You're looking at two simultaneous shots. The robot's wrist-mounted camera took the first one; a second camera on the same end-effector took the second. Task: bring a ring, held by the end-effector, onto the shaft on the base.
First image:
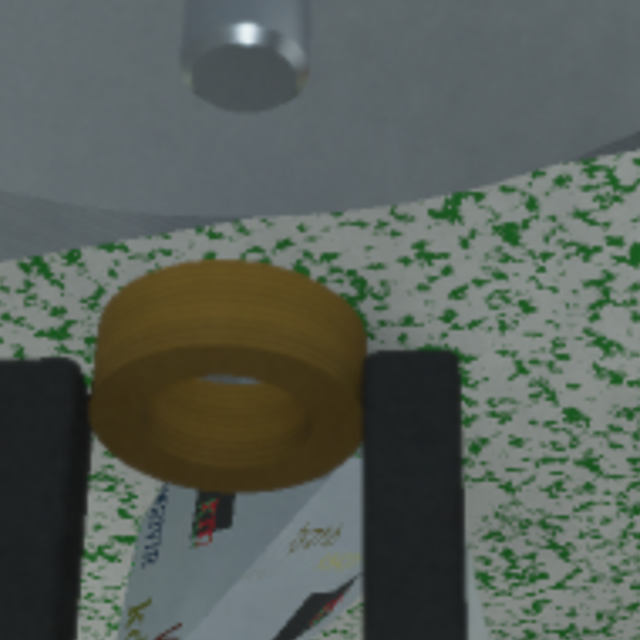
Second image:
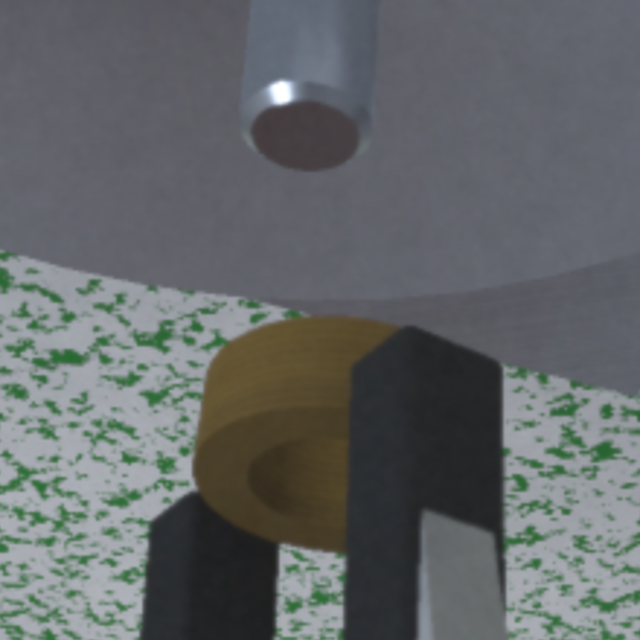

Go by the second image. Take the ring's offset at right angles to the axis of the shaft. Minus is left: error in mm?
3.9 mm

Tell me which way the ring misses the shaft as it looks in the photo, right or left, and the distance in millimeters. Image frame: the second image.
Right, 3.9 millimeters

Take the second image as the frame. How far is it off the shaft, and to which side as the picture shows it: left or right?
3.9 mm to the right

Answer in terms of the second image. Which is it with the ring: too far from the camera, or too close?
Too far from the camera, 2.8 mm.

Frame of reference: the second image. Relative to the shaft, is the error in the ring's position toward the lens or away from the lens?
Away from the lens

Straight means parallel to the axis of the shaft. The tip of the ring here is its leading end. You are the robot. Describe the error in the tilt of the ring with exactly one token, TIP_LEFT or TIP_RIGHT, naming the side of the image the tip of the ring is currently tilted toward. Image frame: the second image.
TIP_RIGHT

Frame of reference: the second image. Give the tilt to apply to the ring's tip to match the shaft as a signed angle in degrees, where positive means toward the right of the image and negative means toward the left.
-2.0°
